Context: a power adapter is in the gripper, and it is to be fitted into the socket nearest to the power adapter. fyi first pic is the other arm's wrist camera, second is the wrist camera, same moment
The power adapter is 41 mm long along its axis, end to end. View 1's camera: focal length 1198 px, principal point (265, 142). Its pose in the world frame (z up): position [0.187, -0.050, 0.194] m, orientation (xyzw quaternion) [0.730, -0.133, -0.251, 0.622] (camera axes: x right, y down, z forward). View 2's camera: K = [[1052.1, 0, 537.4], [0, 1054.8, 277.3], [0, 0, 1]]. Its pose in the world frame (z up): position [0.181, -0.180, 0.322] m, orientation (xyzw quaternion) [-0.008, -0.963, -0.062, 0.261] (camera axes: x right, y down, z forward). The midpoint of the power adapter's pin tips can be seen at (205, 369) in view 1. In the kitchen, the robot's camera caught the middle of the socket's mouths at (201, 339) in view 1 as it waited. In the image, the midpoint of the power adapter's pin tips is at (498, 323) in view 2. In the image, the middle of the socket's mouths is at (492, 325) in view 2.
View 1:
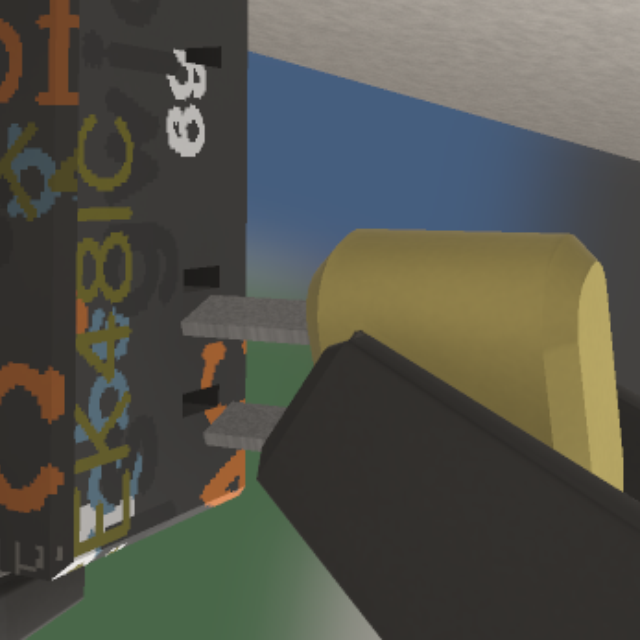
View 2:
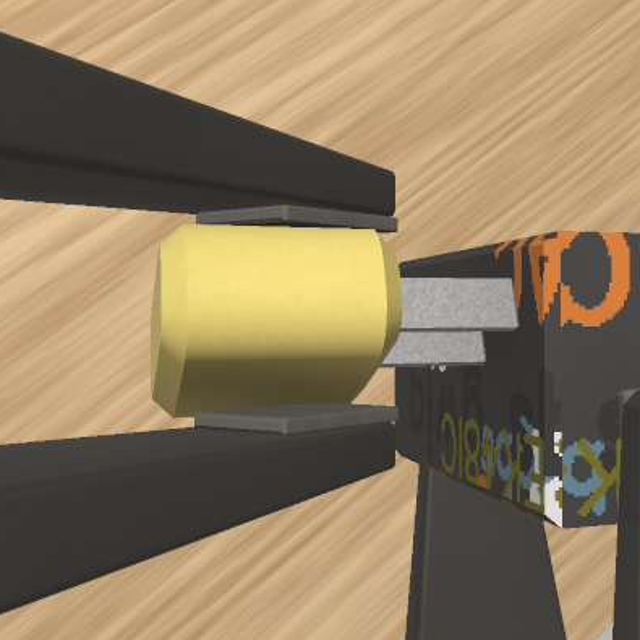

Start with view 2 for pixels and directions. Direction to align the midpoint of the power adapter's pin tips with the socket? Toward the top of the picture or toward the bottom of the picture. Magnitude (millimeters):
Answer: 0.3 mm down
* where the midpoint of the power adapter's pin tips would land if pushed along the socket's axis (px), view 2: (500, 323)
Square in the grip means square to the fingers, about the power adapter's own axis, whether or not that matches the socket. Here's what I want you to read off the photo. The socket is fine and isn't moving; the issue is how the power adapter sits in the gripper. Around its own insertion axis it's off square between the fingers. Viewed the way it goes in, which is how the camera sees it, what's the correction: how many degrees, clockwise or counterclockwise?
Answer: 21 degrees clockwise
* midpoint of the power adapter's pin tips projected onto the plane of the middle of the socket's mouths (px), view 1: (202, 368)
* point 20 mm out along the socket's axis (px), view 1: (377, 353)
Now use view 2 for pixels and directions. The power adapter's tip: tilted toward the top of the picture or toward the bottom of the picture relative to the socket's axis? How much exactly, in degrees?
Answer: 0 degrees
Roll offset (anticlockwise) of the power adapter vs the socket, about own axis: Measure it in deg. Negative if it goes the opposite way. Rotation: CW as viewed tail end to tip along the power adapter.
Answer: 21
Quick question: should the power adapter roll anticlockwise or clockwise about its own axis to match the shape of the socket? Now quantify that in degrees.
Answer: 21 degrees clockwise
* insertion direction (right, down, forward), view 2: [0.92, 0.01, 0.38]
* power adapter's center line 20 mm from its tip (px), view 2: (342, 324)
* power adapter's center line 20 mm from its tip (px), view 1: (381, 385)
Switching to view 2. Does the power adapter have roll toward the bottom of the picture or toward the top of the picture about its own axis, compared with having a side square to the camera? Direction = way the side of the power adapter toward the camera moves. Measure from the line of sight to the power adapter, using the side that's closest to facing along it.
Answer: up
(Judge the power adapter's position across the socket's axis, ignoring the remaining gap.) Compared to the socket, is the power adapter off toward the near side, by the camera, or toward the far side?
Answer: Toward the near side, 3.1 mm.
